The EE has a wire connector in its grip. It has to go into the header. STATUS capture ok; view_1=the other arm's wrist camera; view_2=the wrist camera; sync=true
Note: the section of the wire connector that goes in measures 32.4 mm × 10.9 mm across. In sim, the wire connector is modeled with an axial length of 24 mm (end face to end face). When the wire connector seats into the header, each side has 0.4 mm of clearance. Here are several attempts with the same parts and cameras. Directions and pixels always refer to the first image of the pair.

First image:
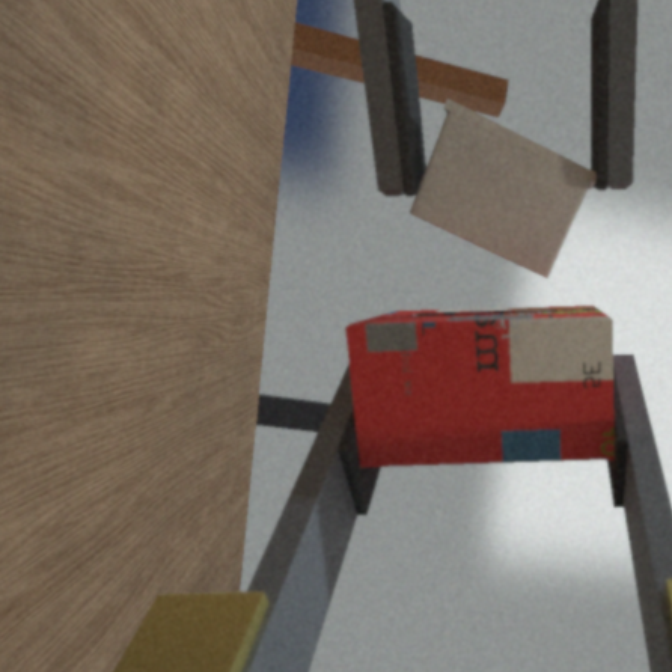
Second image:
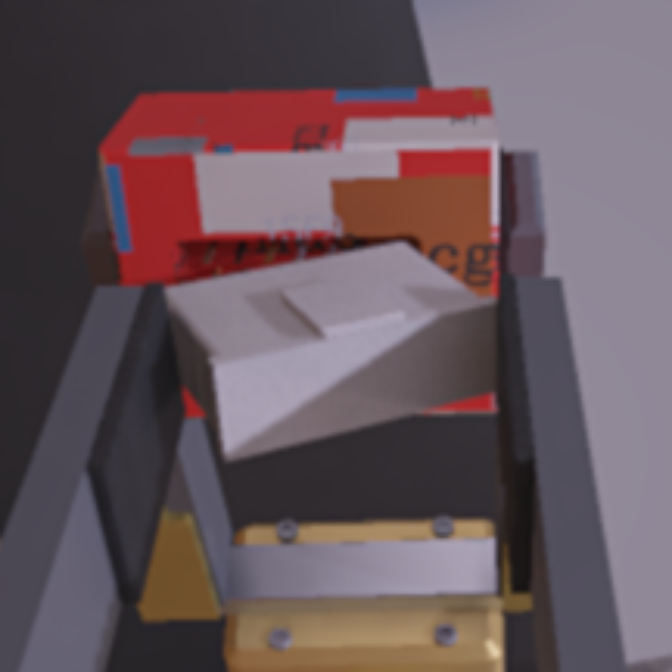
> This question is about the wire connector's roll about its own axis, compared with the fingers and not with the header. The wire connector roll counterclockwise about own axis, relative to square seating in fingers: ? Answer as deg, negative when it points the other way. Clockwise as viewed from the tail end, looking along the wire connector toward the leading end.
-0.1

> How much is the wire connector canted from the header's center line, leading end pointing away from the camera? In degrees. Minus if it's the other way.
3.0

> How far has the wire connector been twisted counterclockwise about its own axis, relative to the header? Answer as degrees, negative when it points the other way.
0.0

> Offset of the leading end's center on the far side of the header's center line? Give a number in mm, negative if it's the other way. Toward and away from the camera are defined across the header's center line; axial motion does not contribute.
2
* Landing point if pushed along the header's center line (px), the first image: [485, 312]
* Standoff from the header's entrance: 14 mm

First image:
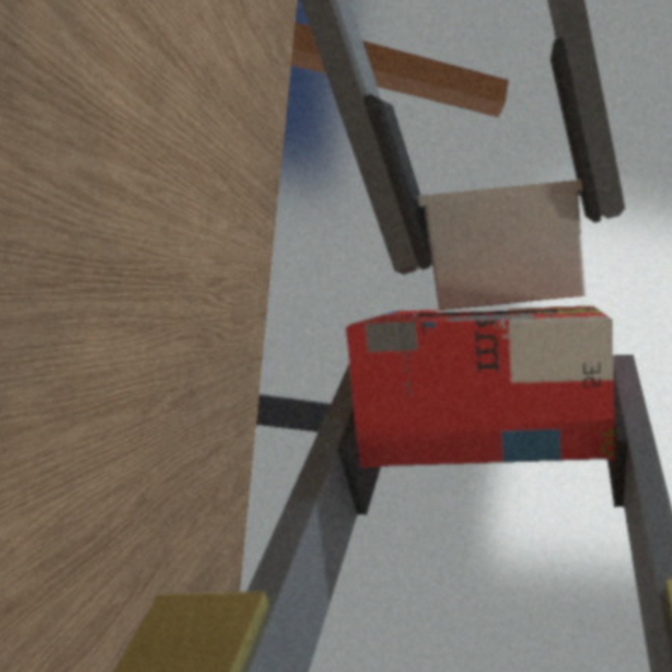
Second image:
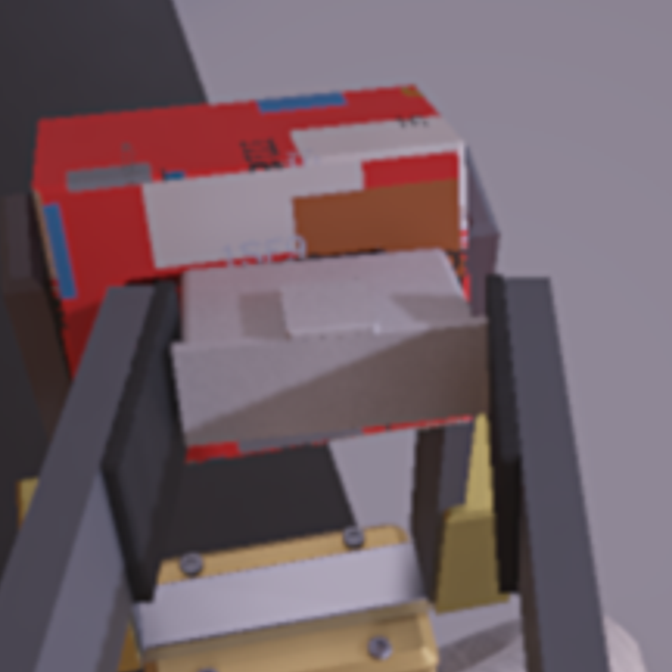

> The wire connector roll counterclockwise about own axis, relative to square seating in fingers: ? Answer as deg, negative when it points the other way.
0.0

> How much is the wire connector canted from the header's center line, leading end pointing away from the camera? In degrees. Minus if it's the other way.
-0.5

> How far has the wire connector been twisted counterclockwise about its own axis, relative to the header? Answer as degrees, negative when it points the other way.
-0.9

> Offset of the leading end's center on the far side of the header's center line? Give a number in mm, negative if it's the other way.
0
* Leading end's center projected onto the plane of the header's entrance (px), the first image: [513, 311]
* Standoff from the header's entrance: 2 mm

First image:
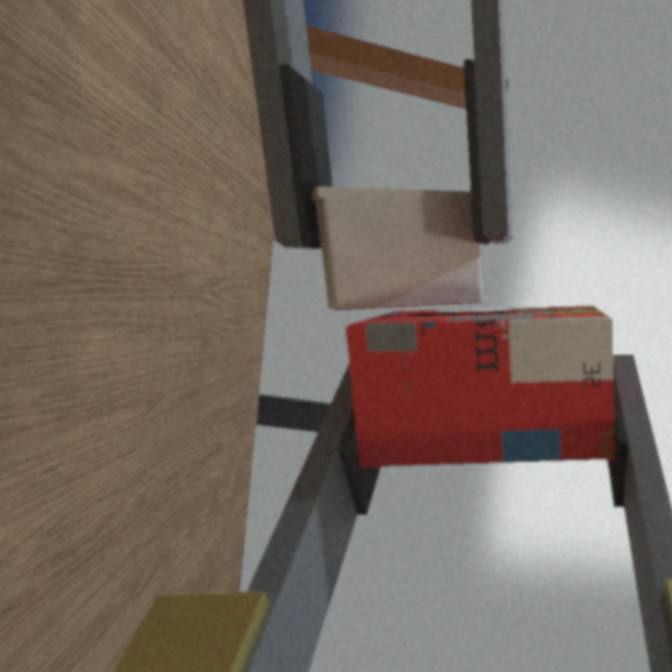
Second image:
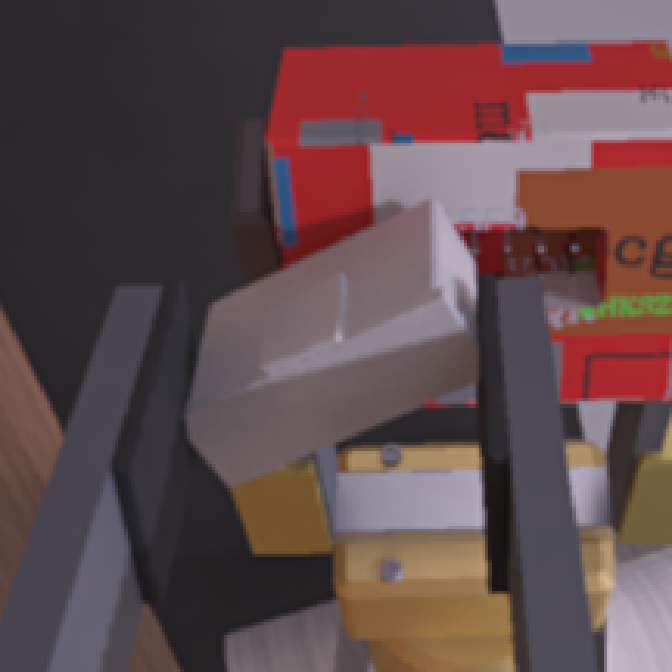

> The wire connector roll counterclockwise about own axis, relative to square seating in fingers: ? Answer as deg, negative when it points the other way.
26.6

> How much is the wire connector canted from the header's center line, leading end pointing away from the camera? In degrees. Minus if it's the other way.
0.0

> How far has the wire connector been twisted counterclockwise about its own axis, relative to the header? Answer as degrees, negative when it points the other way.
26.6
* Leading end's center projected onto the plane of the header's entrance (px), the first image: [408, 315]
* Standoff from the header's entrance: 2 mm

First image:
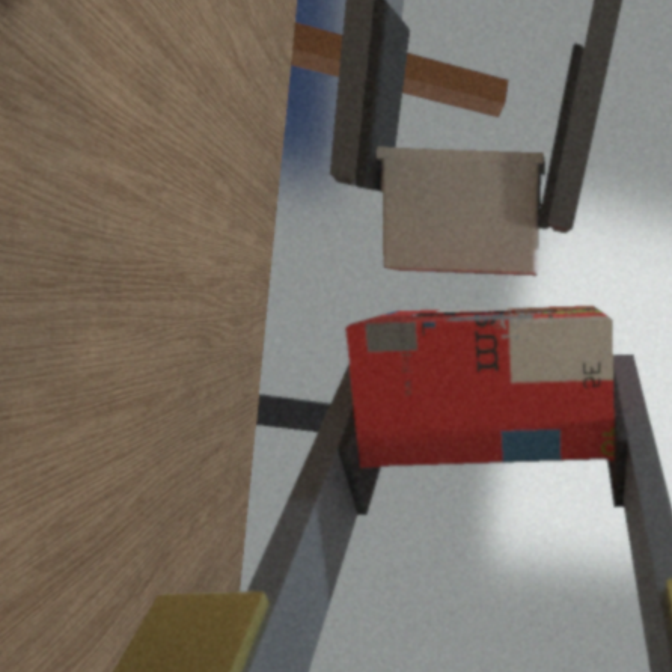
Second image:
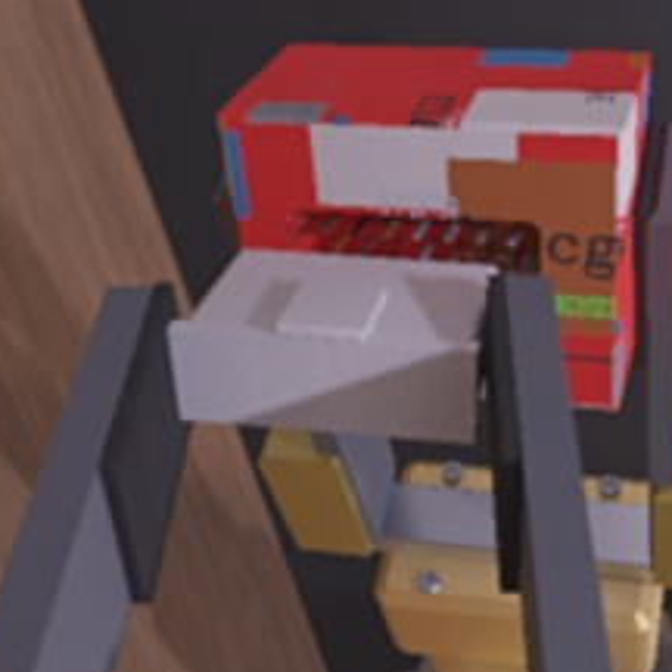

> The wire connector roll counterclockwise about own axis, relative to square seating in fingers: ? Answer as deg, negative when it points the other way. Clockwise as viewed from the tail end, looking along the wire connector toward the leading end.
-1.2

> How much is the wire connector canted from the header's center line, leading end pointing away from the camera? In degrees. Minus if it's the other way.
-3.1

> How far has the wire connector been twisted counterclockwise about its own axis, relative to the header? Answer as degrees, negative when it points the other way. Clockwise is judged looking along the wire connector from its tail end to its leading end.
-2.4

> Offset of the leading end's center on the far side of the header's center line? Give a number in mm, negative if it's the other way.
-1
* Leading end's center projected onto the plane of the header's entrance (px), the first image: [465, 313]
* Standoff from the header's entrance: 9 mm
